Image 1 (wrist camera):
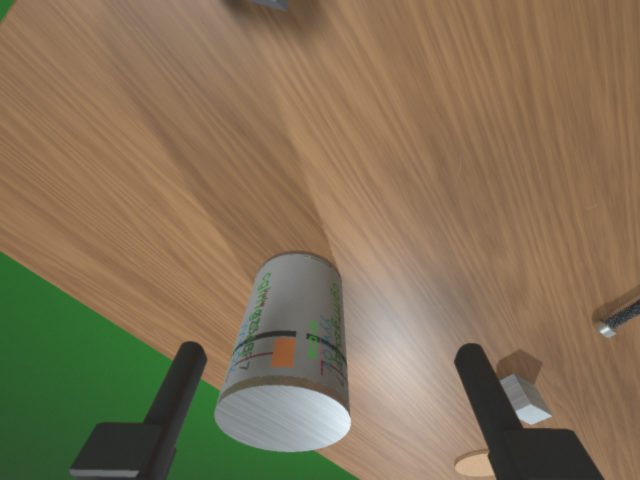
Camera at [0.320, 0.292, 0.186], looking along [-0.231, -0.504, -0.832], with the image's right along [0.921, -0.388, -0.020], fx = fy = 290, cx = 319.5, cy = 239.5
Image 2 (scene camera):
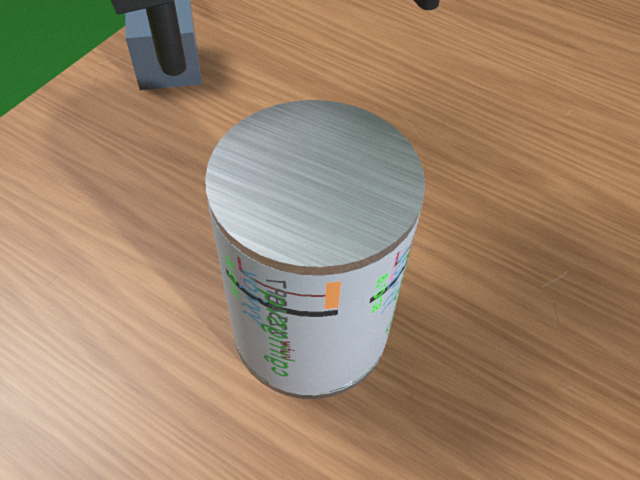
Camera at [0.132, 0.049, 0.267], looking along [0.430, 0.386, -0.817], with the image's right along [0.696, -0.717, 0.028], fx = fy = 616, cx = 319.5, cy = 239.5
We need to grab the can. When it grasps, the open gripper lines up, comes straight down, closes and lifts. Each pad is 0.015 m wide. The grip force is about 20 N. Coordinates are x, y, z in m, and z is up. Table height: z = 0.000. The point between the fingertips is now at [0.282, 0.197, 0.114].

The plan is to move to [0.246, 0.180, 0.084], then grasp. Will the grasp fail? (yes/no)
yes

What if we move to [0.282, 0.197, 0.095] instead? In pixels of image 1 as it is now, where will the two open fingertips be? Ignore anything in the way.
[220, 315] and [439, 316]

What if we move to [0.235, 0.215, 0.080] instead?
[131, 292] and [327, 292]

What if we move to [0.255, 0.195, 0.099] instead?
[171, 338] and [384, 339]

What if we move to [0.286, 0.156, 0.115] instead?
[263, 401] and [478, 404]

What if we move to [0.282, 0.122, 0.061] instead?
[296, 347] and [443, 348]

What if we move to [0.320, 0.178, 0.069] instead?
[313, 282] and [501, 282]

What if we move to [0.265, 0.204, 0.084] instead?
[189, 298] and [392, 298]

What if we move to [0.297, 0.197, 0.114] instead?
[236, 343] and [493, 345]
